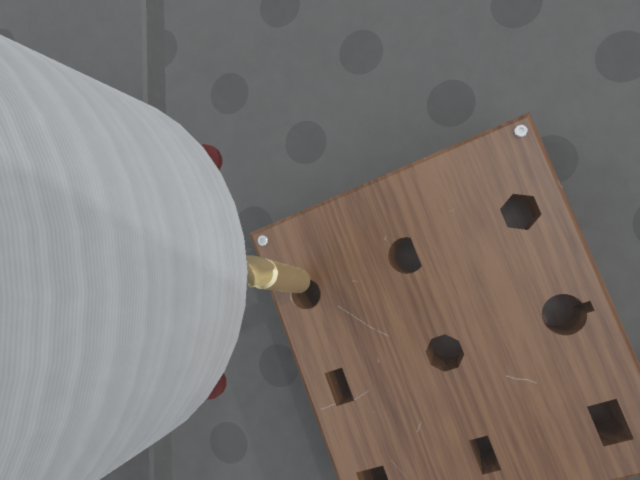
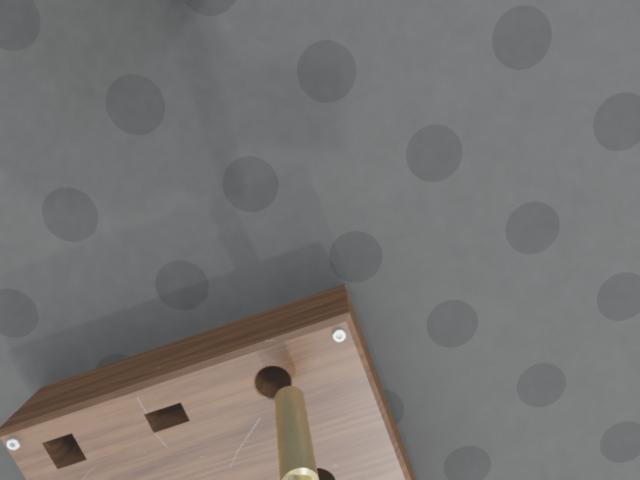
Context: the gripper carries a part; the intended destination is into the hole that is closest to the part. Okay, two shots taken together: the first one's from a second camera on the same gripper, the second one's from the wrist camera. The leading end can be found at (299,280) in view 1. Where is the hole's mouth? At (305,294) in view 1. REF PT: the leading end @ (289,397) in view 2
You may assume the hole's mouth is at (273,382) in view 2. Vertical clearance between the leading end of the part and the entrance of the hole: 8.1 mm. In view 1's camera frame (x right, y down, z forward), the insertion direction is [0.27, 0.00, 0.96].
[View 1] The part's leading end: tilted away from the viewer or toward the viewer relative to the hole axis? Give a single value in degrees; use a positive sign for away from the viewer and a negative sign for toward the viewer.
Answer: 3
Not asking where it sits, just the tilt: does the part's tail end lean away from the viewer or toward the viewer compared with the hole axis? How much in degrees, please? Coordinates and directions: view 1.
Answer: Toward, 3°
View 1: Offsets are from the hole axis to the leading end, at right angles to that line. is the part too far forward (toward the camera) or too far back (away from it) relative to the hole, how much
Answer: too far forward, 2 mm
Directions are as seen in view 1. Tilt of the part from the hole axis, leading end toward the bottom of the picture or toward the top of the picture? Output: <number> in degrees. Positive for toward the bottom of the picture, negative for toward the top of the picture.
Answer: 7
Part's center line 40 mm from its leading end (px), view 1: (258,272)
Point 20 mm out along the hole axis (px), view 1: (287,299)
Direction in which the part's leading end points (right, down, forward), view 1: [0.25, 0.14, 0.96]
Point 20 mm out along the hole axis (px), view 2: (266,419)
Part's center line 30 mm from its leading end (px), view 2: (297,464)
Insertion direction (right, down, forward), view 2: [-0.02, -0.25, 0.97]
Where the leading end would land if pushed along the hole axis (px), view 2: (290,383)
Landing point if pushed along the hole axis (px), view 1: (305,279)
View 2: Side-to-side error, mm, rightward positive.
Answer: 6 mm
